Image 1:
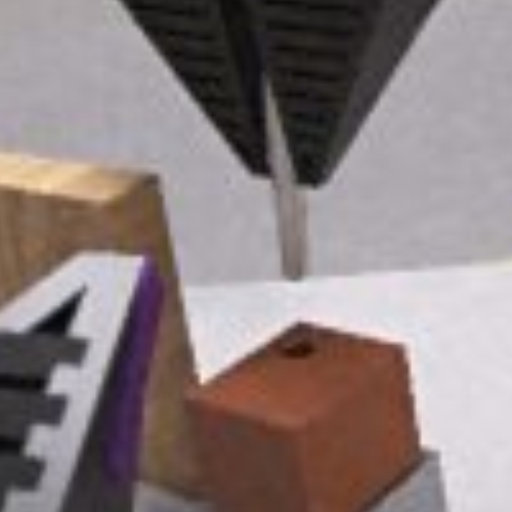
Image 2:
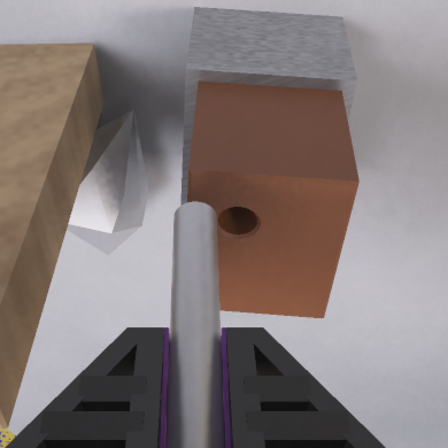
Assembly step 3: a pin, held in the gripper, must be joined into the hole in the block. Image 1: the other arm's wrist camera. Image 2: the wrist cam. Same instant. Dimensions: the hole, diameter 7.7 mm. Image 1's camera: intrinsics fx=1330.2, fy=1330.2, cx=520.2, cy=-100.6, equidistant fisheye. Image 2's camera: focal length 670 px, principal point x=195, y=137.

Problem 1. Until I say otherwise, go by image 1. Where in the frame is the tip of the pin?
x=297, y=274
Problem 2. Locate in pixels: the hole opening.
x=298, y=349
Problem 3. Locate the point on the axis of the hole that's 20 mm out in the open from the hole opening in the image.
x=284, y=270
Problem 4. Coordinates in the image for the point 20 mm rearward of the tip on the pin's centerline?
x=289, y=195
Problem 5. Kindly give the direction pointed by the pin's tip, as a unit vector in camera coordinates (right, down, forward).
[0.04, 0.98, 0.19]
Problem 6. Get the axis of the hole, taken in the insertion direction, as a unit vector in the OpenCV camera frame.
[0.10, 0.98, 0.16]
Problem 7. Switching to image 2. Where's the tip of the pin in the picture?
x=195, y=217
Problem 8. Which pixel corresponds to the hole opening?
x=237, y=223
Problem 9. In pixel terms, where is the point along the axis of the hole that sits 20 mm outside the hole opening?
x=236, y=307
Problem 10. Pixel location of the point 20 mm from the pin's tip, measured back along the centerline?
x=195, y=315
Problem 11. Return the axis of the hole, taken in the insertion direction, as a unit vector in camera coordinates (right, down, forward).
[0.06, -0.62, 0.78]
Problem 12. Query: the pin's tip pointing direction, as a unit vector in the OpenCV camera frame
[0.00, -0.62, 0.78]
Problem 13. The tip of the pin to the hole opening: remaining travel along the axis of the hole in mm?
12.0 mm
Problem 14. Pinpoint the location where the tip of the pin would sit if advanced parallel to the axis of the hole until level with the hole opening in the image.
x=199, y=170
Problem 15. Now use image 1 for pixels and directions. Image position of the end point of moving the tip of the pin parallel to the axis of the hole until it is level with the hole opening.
x=305, y=319
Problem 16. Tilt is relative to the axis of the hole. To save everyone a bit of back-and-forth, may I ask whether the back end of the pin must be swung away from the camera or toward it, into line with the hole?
Away
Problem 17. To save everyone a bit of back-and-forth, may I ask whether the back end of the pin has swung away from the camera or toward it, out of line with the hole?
Toward
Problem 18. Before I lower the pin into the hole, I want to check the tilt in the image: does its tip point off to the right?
No
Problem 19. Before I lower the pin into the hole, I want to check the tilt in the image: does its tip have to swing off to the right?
Yes
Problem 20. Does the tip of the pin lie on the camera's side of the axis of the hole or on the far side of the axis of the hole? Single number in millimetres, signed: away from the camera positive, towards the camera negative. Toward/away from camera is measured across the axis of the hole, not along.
14.8
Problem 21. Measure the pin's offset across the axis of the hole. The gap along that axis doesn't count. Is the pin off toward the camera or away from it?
away
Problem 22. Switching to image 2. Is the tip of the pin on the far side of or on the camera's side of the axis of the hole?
camera's side
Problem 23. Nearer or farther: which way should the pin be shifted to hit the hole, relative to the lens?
Farther
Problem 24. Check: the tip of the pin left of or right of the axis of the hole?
left
